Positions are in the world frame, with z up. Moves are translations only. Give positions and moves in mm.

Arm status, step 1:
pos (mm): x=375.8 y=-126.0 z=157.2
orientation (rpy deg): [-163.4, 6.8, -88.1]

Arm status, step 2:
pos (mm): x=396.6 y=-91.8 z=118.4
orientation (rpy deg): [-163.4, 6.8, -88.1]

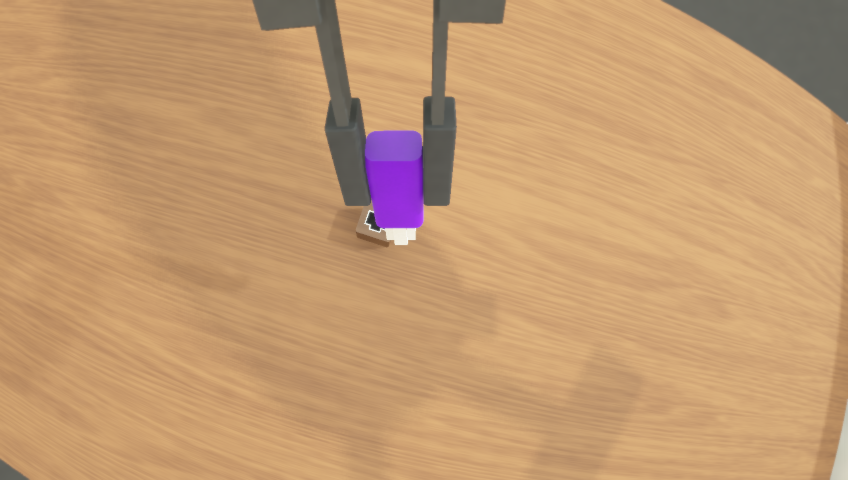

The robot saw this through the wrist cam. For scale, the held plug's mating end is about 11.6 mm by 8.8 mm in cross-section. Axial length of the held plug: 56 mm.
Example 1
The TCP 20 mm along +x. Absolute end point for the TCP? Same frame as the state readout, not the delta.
x=416.6 y=-91.8 z=118.4
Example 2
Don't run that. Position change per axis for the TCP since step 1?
x=20.8 y=34.2 z=-38.8
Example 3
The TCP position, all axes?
x=396.6 y=-91.8 z=118.4
